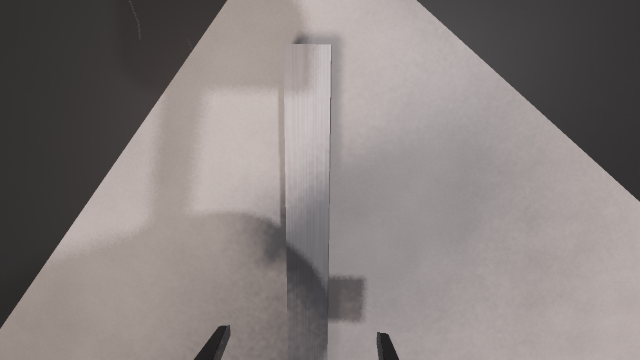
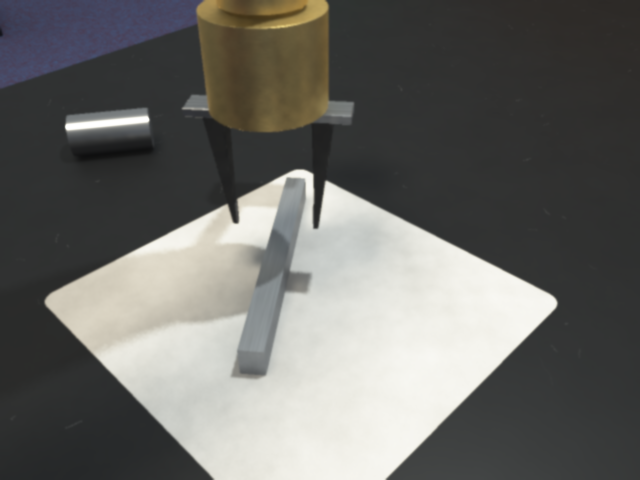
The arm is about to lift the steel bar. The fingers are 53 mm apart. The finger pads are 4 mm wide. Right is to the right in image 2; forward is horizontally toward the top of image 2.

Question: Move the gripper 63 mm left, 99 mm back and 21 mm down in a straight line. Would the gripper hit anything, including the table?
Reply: No
